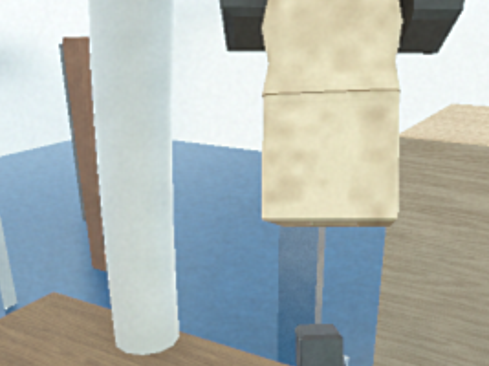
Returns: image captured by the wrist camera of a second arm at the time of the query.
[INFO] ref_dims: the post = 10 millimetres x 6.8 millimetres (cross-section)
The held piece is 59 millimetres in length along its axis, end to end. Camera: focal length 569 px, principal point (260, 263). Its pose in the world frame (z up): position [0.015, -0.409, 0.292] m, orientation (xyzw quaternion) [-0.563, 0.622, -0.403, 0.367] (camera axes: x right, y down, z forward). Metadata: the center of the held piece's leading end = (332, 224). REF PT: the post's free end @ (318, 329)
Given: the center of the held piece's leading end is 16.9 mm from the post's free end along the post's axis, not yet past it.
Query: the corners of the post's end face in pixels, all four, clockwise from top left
(297, 324), (332, 323), (340, 334), (301, 335)
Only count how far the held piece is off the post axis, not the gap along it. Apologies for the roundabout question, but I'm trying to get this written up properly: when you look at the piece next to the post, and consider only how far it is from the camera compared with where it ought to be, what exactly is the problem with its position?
It's too close to the camera
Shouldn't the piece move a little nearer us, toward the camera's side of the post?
No
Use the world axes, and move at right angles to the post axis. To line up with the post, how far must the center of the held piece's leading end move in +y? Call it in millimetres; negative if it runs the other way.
2
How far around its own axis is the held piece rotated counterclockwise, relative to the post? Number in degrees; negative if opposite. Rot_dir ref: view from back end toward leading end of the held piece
-11
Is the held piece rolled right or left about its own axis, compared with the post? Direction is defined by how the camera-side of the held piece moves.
left
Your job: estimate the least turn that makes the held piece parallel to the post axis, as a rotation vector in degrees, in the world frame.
[-3, -3, 1]
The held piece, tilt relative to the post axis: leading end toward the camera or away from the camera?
toward
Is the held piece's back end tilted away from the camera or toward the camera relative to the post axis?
away
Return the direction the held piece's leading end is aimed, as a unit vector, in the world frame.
[-0.38, 0.05, -0.92]
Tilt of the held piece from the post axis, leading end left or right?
left
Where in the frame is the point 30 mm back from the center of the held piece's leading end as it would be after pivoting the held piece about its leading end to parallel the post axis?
(327, 23)
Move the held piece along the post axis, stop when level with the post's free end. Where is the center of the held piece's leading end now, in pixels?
(334, 332)
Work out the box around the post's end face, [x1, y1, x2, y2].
[297, 323, 340, 335]
